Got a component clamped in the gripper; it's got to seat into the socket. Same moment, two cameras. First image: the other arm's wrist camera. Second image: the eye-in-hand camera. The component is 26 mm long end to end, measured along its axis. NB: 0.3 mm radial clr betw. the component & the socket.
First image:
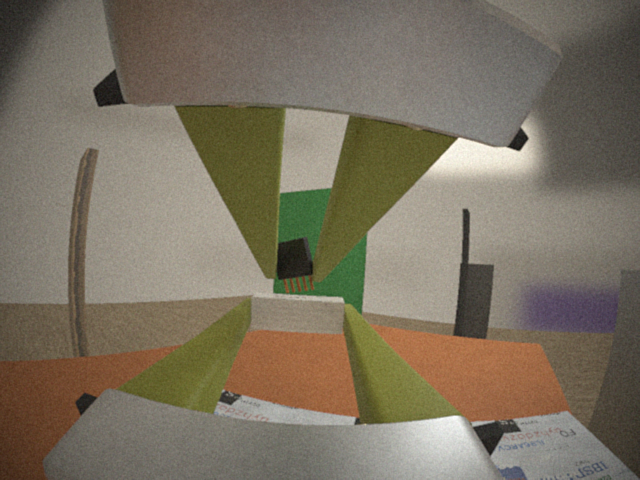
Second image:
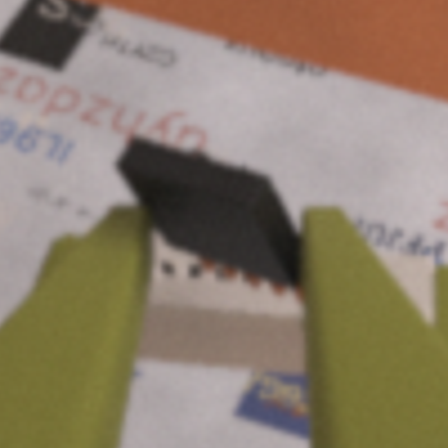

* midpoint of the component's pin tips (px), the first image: [300, 291]
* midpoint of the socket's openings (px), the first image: [290, 296]
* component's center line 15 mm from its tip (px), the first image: [293, 262]
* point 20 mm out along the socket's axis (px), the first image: [291, 257]
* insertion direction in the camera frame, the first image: [-0.06, 1.00, 0.03]
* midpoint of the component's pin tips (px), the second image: [256, 284]
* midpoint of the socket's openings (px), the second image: [221, 273]
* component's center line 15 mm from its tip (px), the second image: [218, 221]
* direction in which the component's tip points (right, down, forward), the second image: [0.26, 0.68, 0.68]
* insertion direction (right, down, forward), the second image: [-0.01, 0.68, 0.73]
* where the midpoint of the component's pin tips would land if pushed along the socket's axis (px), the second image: [257, 299]
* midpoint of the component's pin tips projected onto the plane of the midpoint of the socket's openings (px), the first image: [299, 299]

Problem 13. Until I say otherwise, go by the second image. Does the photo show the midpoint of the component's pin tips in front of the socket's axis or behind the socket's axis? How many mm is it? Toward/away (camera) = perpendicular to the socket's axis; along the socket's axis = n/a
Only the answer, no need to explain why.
4 mm in front

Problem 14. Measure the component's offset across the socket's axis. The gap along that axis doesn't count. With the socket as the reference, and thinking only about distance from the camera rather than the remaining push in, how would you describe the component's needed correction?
Further from the camera

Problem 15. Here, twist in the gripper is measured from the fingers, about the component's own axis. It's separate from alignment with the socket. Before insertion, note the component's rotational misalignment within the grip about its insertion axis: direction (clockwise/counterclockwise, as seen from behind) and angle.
Clockwise, 29°

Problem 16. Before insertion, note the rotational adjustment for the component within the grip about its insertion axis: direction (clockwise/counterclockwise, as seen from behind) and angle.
Counterclockwise, 29°

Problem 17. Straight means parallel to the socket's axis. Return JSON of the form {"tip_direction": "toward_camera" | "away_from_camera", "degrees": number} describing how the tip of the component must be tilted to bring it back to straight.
{"tip_direction": "away_from_camera", "degrees": 3}

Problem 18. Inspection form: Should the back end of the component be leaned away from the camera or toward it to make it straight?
The back end should be leaned 3° toward the camera.

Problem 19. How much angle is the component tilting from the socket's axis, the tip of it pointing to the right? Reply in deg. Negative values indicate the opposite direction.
15

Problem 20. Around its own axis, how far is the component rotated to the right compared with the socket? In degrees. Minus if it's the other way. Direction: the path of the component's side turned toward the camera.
-23

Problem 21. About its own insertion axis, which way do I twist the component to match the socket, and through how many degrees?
Counterclockwise, through 23 degrees.

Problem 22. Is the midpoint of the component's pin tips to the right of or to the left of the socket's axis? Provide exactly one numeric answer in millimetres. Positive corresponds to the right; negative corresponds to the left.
4

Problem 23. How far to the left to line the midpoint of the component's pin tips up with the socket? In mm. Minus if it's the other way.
4

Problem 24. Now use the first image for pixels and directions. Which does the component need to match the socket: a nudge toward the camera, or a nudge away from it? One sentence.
It needs a nudge away from the camera.

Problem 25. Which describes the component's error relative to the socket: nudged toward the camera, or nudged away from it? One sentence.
It's nudged toward the camera.

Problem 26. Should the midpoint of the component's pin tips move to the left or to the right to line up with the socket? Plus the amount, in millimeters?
5 mm left

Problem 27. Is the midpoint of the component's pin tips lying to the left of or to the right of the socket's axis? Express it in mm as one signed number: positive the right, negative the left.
5
